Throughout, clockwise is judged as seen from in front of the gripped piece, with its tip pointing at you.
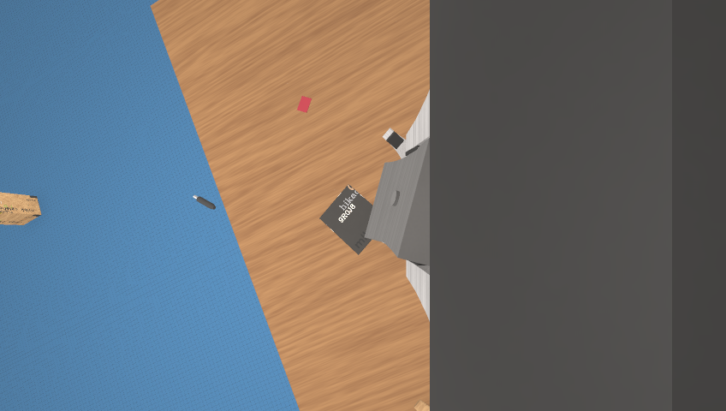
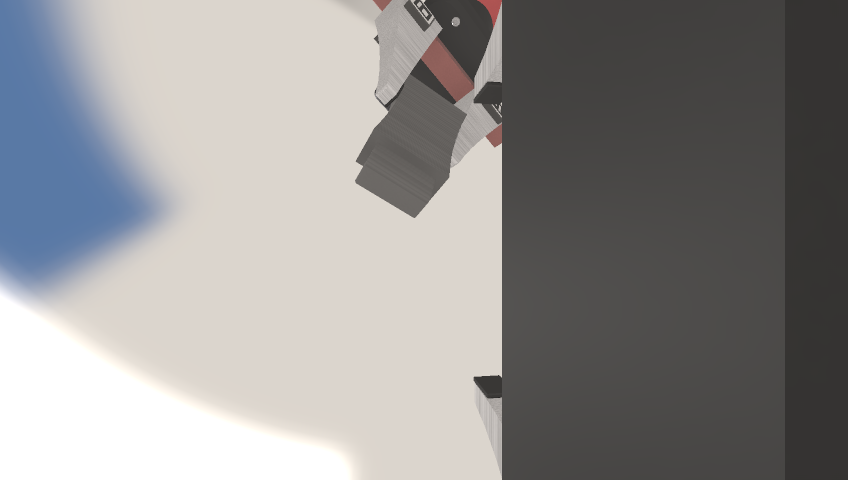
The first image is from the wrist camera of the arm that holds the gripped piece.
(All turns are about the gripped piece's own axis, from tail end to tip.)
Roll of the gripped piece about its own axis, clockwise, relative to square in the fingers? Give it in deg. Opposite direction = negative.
-15.5

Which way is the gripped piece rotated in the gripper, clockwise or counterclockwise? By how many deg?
Counterclockwise, 15.5 degrees
